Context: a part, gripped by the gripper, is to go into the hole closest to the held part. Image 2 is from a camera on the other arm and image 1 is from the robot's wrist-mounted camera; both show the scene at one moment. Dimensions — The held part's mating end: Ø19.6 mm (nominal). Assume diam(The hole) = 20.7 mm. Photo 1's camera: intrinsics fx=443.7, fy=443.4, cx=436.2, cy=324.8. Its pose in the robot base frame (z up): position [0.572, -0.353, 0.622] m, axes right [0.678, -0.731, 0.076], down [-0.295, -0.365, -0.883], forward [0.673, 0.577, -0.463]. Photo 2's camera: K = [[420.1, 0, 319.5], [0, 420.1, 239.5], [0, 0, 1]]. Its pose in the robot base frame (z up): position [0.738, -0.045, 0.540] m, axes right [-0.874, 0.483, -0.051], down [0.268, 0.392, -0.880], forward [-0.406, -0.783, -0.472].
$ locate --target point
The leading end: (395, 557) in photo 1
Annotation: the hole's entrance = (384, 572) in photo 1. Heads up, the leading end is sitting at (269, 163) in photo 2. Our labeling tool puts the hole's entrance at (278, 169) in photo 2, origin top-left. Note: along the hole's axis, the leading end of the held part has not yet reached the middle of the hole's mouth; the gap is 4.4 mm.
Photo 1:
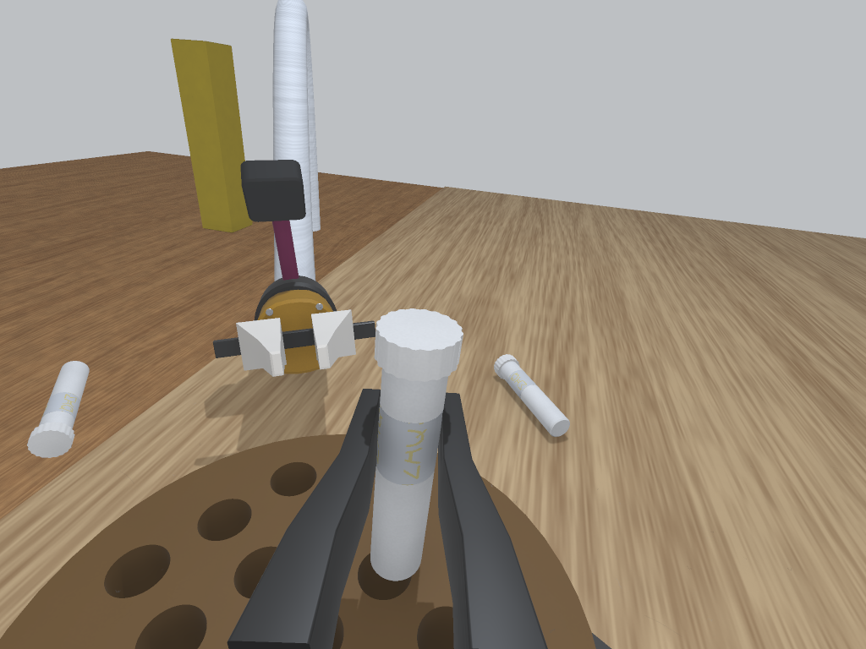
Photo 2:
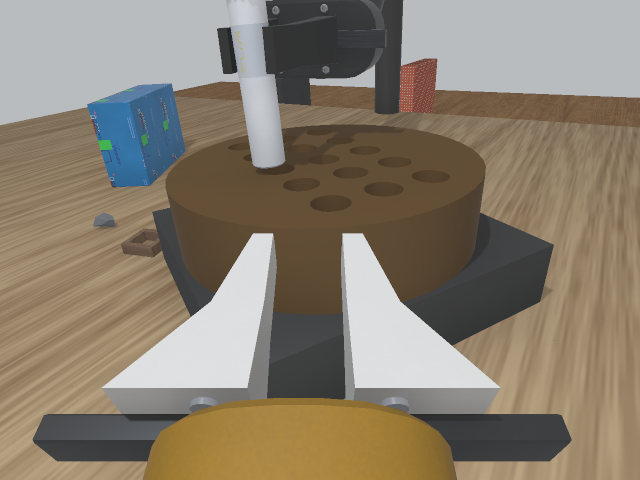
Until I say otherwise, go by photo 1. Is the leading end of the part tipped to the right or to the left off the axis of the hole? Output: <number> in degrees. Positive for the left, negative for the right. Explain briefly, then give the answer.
Leading end at (395, 557)
50 mm back along its center line: (405, 461)
If it were straight, that would be at (400, 461)
The difference has a component of 5.1 px to the right
At about 3.01 px/mm, that's 5.1 / 3.01 = 1.7 mm
Its top leans asin(1.7 / 50) = 2° that way, so its leading end points to the left
Answer: 2
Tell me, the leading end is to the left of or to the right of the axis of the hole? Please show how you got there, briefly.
Leading end at (395, 557), hole at (384, 572)
Gap along the axis ≈ 4.4 mm
Pushed straight in, it lands at (395, 564)
Its miss has a component of 10.2 px to the right
Scale that way ≈ 2.6 px/mm
Offset = 10.2 / 2.6 = 3.9 mm
Answer: right
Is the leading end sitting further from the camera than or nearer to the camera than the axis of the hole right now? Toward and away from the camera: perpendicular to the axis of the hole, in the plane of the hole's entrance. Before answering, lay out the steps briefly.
Photo 1: leading end at (395, 557), hole at (384, 572)
Photo 2: leading end at (269, 163), hole at (278, 169)
Let g be the gap along the axis, d the offset away from photo 1's camera, and s the offset to the right in photo 1
s ≈ 3.9 mm
In photo 1 it looks 5.0 mm out along the axis: 0.55 g + 0.84 d - 0.02 s = 5.0
In photo 2 it looks 3.7 mm out along the axis: 0.95 g - 0.29 d + 0.12 s = 3.7
Solving: g = 4.4 mm, d = 3.2 mm
Answer: further
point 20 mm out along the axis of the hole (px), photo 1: (386, 538)
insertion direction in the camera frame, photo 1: [-0.08, 0.88, 0.46]
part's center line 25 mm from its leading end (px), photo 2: (263, 121)
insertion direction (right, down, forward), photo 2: [0.05, 0.88, 0.47]
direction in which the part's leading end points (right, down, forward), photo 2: [0.08, 0.88, 0.46]
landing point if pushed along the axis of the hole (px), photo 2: (270, 170)
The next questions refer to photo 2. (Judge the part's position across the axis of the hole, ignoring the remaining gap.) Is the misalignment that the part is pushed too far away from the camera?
No
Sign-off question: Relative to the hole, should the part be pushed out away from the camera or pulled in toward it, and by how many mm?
Out away from the camera, 1.5 mm
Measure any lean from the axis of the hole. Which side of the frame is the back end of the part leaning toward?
Left
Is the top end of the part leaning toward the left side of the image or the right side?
Left side
